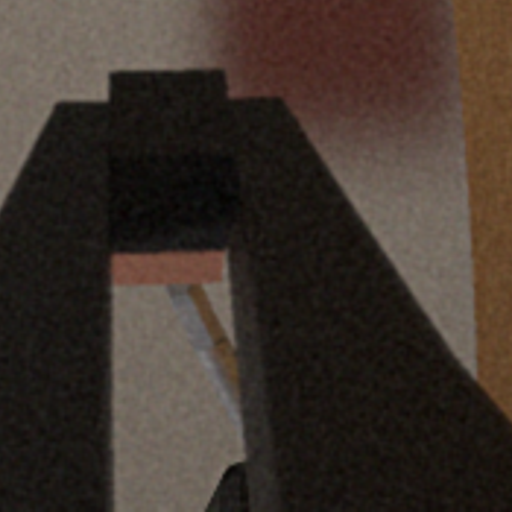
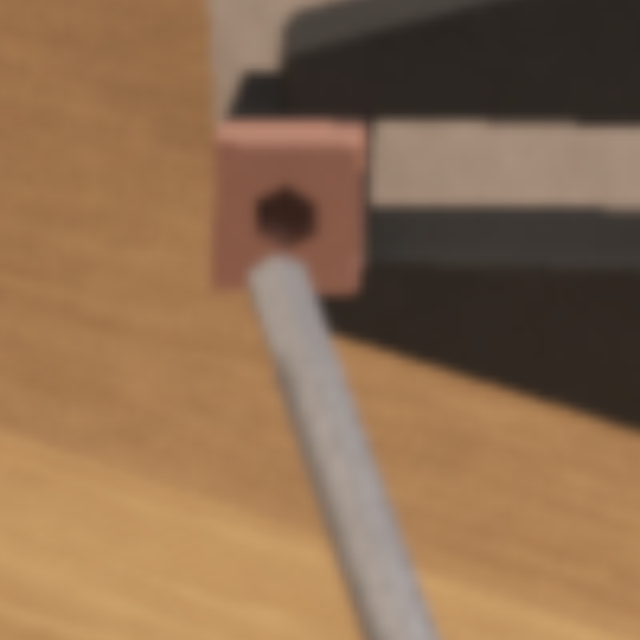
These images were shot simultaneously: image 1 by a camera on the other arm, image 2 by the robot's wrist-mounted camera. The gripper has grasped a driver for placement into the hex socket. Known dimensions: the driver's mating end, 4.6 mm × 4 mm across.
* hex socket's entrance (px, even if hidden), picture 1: (165, 244)
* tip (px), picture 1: (180, 282)
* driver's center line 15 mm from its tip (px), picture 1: (219, 361)
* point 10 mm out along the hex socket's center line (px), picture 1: (164, 287)
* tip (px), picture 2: (275, 278)
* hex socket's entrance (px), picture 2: (285, 218)
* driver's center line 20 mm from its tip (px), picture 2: (338, 463)
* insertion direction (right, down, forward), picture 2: [-0.09, -0.48, 0.87]
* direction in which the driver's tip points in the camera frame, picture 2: [-0.34, -0.74, 0.59]
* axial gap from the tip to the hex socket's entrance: 0.88 cm
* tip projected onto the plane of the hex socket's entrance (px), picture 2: (285, 241)
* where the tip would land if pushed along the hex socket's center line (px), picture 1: (182, 243)
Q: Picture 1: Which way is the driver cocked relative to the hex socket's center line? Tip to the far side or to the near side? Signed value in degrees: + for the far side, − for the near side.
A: 16
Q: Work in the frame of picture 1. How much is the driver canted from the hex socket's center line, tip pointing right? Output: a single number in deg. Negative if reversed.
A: -21
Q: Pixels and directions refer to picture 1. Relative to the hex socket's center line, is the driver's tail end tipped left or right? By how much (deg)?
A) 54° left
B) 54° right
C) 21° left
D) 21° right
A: D
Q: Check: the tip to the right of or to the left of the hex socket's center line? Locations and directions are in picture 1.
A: right
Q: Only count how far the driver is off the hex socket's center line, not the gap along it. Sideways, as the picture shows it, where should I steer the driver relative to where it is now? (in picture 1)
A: Further left
